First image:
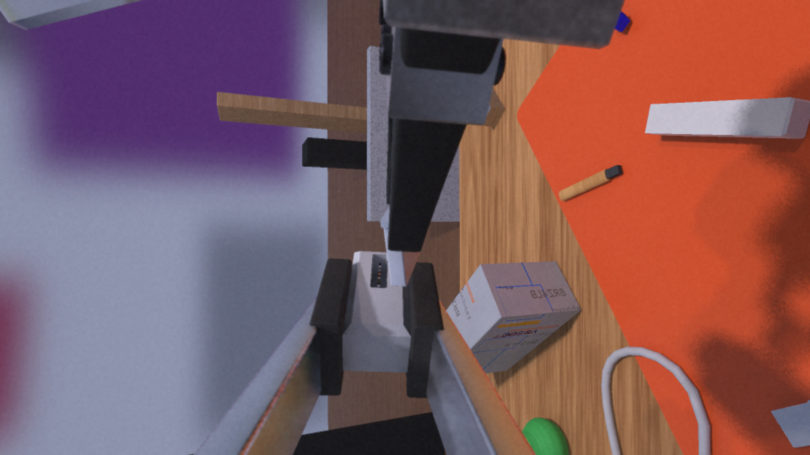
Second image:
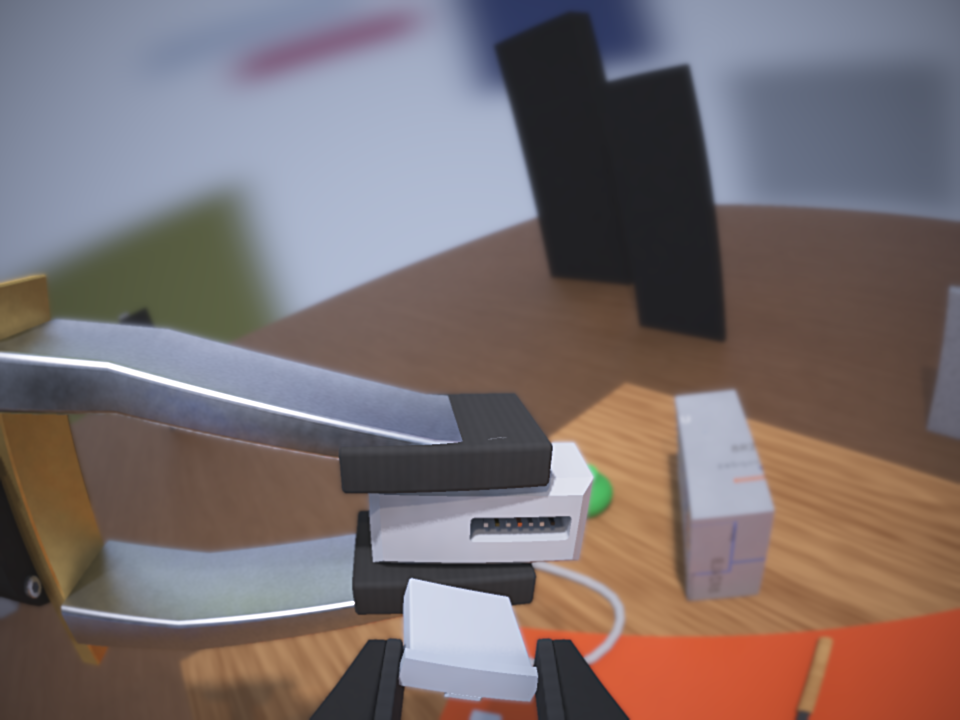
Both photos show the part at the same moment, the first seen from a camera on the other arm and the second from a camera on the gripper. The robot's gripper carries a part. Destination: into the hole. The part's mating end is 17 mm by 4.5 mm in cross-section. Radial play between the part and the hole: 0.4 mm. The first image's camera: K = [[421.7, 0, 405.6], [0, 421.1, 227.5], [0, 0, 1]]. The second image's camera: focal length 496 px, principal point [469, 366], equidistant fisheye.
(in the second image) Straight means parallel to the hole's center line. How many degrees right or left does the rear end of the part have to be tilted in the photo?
5° left.
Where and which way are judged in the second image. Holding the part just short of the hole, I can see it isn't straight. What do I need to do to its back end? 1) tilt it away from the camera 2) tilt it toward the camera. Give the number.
1
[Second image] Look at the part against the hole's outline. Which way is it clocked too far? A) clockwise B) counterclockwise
A
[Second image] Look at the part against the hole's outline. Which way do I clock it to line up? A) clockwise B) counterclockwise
B
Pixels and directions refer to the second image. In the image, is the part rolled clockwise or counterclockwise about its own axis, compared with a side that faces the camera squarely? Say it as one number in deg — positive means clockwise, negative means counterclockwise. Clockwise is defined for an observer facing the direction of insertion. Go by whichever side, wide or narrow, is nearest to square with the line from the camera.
+24
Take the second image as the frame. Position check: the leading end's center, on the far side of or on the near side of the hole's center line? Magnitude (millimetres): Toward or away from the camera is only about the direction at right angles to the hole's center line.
Far side, 5.8 mm
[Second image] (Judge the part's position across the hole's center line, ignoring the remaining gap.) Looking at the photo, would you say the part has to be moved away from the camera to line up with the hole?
No
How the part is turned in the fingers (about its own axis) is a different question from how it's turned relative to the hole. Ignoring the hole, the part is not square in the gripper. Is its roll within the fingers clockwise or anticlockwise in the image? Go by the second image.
Clockwise
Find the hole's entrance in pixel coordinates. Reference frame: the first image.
[379, 270]
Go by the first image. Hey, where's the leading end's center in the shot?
[406, 269]
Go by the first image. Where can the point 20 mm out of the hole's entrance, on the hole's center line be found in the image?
[382, 216]
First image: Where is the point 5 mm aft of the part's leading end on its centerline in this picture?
[404, 254]
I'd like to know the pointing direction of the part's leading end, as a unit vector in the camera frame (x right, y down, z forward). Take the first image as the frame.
[0.09, 0.88, 0.47]
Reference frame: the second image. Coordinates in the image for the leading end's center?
[456, 598]
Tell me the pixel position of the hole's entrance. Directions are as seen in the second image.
[521, 529]
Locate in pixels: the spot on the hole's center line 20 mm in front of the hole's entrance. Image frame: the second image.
[540, 608]
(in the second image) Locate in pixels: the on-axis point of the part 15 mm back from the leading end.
[466, 655]
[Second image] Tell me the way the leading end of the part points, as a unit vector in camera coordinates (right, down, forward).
[-0.11, -0.13, 0.99]
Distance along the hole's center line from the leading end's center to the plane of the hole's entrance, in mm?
9.3 mm
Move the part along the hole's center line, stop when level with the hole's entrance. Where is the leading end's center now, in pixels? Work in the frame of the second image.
[455, 564]
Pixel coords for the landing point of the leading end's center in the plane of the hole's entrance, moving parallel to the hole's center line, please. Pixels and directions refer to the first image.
[403, 293]
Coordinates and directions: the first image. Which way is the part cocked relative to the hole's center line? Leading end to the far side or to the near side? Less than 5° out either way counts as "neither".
neither
